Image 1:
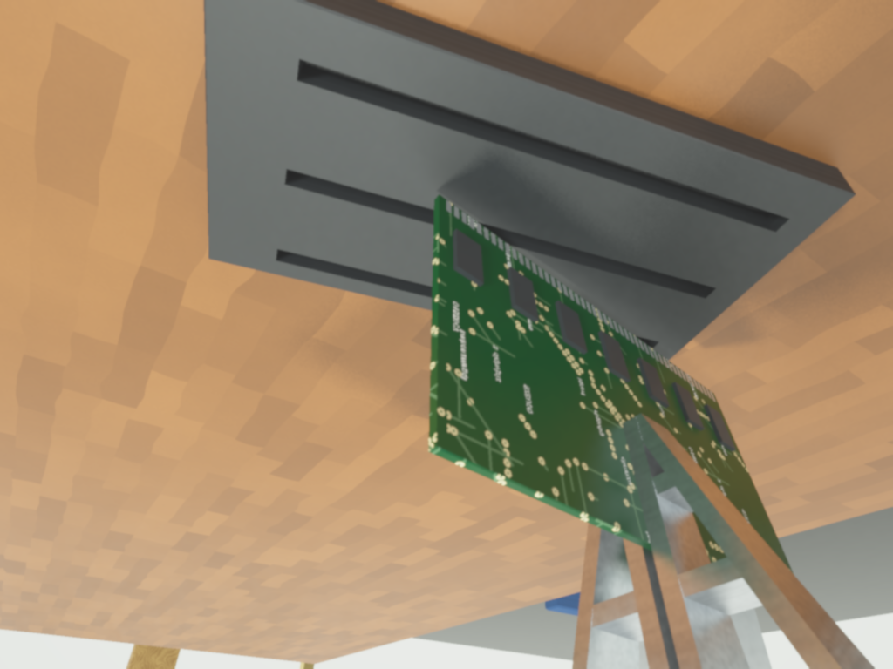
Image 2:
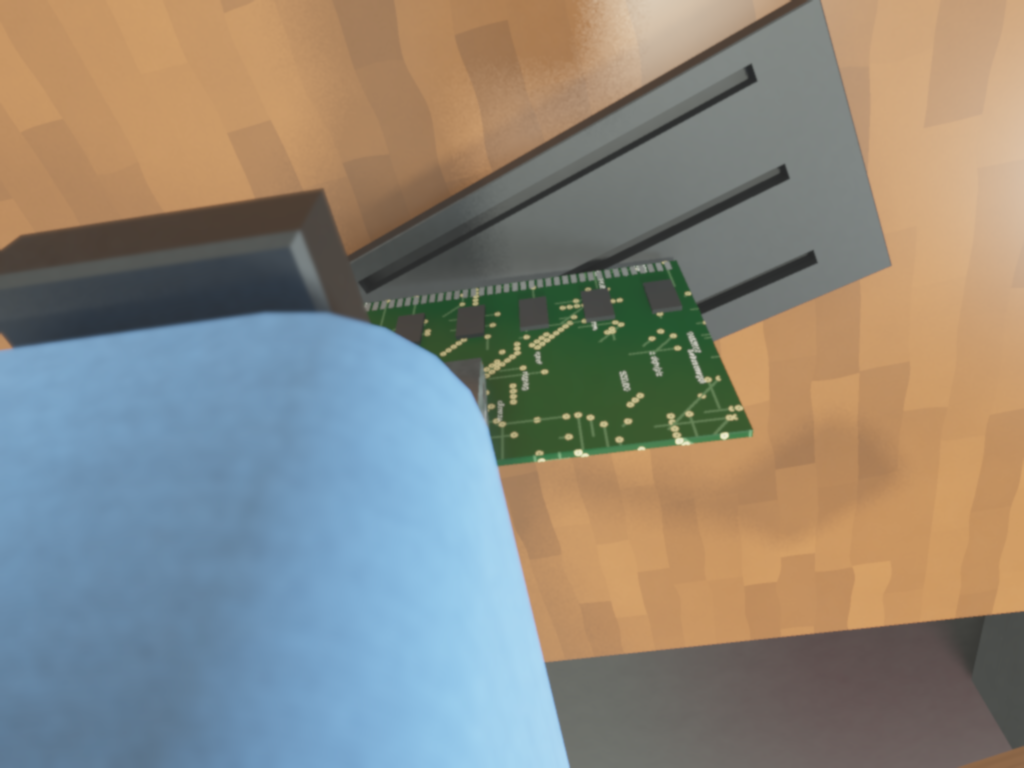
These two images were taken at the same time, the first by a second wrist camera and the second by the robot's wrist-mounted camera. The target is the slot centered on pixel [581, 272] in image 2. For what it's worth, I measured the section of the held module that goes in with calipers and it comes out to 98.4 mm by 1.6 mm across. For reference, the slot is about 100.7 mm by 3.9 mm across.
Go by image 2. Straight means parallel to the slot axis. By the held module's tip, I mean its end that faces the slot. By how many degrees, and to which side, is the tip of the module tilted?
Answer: 4° to the left
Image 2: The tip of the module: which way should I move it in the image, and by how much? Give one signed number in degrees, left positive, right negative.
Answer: -4°
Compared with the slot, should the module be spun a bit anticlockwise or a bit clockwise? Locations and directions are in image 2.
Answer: anticlockwise
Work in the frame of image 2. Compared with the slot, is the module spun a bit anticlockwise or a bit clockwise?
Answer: clockwise
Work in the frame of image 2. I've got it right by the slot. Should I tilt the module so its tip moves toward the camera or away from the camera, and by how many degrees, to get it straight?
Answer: Tip away from the camera, 6°
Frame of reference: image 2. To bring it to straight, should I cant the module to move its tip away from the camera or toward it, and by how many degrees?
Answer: Tip away from the camera, 6°
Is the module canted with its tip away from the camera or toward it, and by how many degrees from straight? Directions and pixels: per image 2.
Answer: Tip toward the camera, 6°
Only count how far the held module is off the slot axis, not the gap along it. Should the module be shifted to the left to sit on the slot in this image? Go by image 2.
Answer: No
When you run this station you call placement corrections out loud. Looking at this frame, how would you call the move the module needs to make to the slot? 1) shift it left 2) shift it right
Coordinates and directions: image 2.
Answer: 2
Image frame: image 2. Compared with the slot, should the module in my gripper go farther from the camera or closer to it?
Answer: It should go closer to the camera.
